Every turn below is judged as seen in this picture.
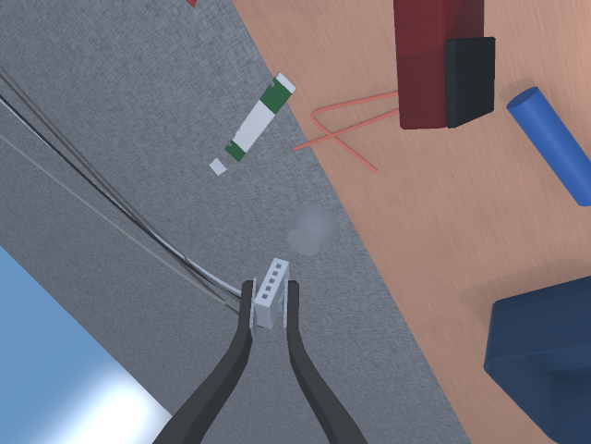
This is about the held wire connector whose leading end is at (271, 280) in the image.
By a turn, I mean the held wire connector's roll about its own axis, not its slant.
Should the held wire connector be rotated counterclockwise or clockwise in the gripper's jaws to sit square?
Counterclockwise
